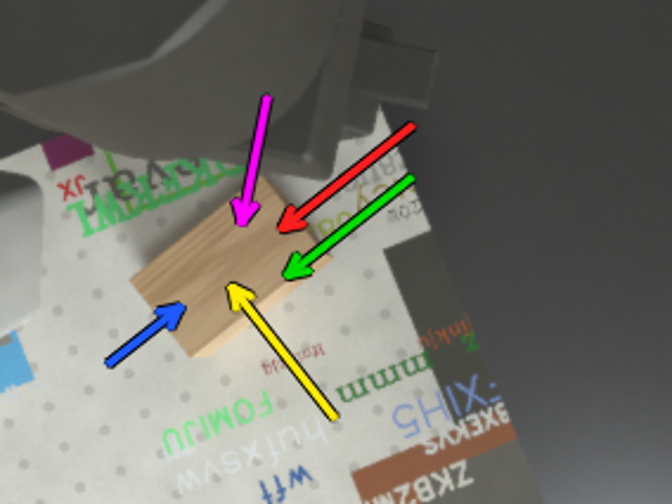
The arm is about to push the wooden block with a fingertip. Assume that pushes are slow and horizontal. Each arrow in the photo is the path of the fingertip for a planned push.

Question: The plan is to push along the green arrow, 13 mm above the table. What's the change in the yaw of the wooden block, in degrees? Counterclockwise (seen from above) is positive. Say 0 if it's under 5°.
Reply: -31
